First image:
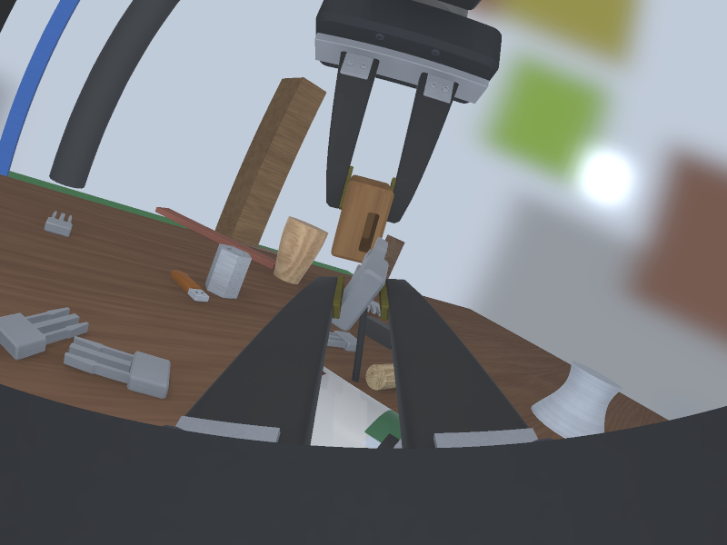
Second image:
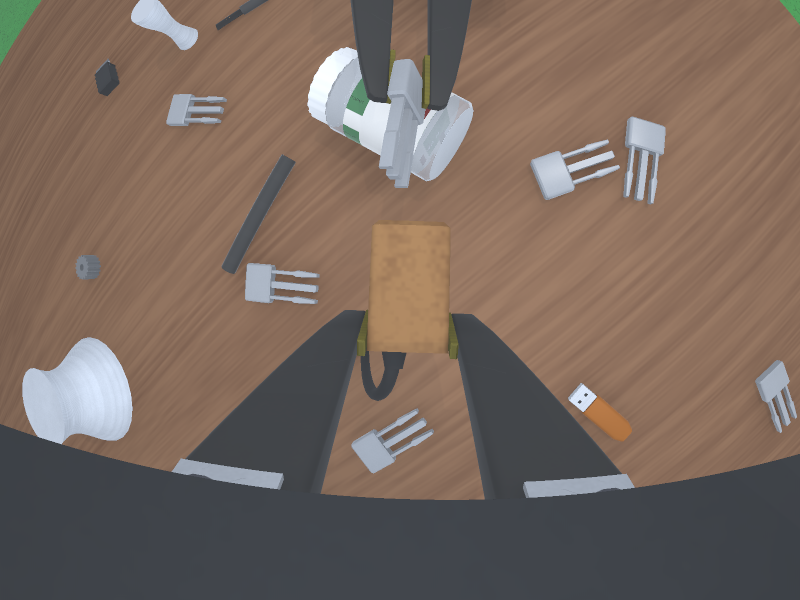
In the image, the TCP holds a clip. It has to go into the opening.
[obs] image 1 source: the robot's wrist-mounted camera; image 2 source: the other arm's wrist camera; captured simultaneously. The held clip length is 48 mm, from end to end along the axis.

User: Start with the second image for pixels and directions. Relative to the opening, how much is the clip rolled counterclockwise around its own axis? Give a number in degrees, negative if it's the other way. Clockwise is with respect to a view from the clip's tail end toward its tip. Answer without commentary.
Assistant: -19
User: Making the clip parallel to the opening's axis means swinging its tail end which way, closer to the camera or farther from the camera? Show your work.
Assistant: Tip at [393, 177]
30 mm back along its center line: [405, 110]
If it were straight, that would be at [396, 106]
The difference has a component of 2.3 px farther from the camera
At about 1.31 px/mm, that's 2.3 / 1.31 = 1.8 mm
Its tail end leans asin(1.8 / 30) = 3° that way, so its tip points closer to the camera
=> Closer
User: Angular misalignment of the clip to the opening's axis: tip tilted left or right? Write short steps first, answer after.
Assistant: Tip at [393, 177]
30 mm back along its center line: [405, 110]
If it were straight, that would be at [396, 106]
The difference has a component of 9.0 px right
At about 2.62 px/mm, that's 9.0 / 2.62 = 3.4 mm
Its tail end leans asin(3.4 / 30) = 7° that way, so its tip points left
=> Left
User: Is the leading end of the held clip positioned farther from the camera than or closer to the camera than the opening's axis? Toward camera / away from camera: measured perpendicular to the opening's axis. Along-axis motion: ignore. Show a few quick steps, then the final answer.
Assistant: The second image: tip at [393, 177], opening at [398, 237]
The first image: tip at [372, 255], opening at [368, 232]
Let g be the gap along the axis, d the offset away from the second image's camera, and s the offset to the right in the second image
s ≈ -2.3 mm
In the second image it looks 21.6 mm out along the axis: 0.97 g - 0.24 d = 21.6
In the first image it looks 9.7 mm out along the axis: 0.23 g + 0.94 d - 0.24 s = 9.7
Solving: g = 23.3 mm, d = 4.0 mm
=> Farther
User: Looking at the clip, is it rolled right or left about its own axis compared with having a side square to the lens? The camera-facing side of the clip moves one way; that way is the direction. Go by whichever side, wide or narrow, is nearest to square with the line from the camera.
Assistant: Left
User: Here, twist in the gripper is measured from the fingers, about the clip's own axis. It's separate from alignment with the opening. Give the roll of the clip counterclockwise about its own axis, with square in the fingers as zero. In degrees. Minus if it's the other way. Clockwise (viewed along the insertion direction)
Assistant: -32
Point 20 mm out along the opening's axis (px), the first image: [369, 243]
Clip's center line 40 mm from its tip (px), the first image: [359, 293]
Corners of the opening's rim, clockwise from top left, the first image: [368, 211], [379, 214], [369, 253], [357, 250]
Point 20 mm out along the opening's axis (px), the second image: [400, 182]
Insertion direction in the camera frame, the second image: [-0.03, 0.99, -0.10]
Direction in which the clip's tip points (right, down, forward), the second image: [-0.15, 0.98, -0.16]
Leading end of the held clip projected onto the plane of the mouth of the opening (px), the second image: [391, 240]
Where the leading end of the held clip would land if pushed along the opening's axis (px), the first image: [371, 241]
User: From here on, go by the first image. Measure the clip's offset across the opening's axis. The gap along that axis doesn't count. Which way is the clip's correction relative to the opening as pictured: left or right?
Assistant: Left
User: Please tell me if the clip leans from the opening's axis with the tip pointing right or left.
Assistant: Right
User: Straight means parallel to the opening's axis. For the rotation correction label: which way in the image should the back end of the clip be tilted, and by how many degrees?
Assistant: Right, 7°
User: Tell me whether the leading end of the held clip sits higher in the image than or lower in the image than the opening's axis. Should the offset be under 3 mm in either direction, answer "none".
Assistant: Lower
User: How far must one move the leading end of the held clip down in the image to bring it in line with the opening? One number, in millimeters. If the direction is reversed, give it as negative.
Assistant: -4.4
